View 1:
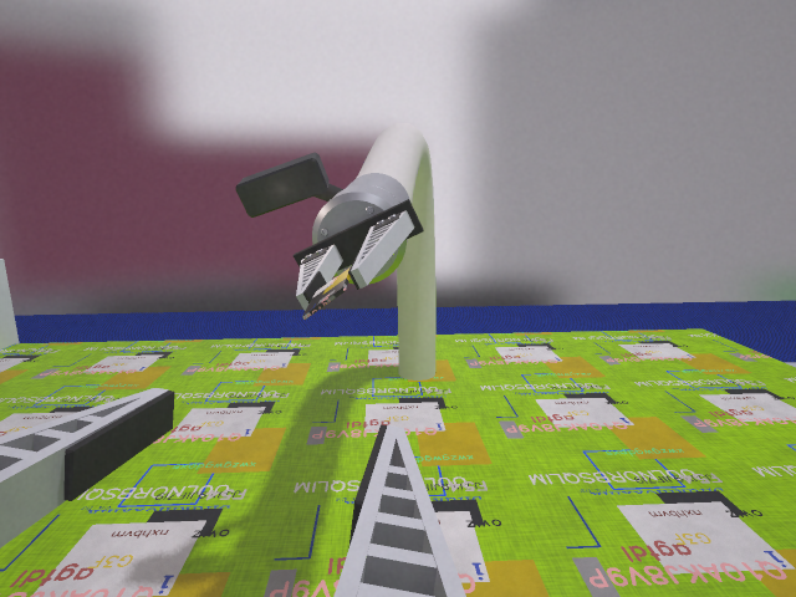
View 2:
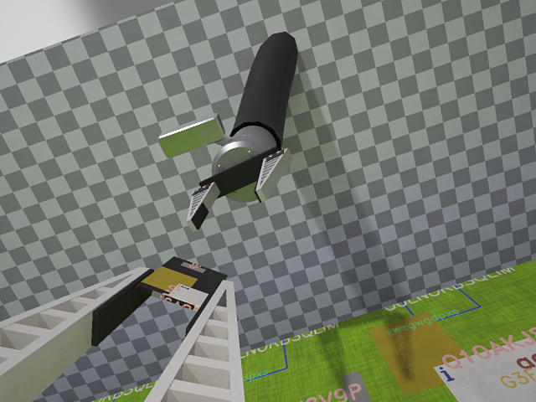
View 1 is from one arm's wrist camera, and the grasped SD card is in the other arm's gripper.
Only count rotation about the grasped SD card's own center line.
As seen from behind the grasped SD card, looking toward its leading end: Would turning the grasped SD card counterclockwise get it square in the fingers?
yes
